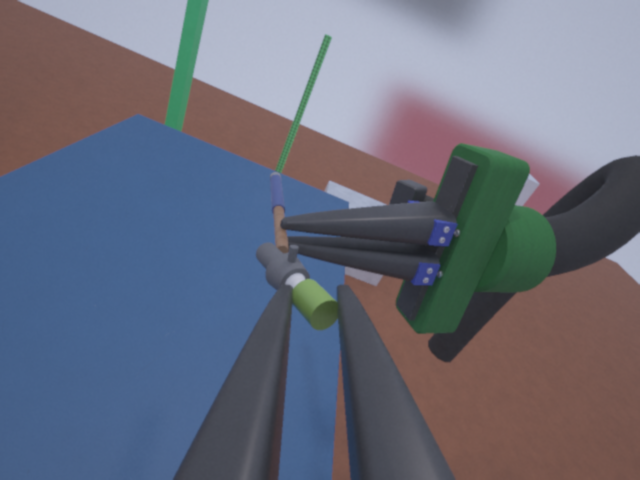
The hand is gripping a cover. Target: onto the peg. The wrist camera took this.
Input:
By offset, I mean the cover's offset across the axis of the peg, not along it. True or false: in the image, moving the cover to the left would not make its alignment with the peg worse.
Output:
False

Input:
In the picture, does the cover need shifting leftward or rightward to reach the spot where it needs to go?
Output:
It needs shifting rightward.

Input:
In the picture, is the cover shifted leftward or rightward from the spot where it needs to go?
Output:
It's shifted leftward.

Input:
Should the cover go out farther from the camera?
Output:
Yes

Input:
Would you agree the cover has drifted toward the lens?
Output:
Yes

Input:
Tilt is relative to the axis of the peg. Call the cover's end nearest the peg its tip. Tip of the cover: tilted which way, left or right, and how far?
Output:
23° to the left

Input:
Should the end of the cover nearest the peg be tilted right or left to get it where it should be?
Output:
right

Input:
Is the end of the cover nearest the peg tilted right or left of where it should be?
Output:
left
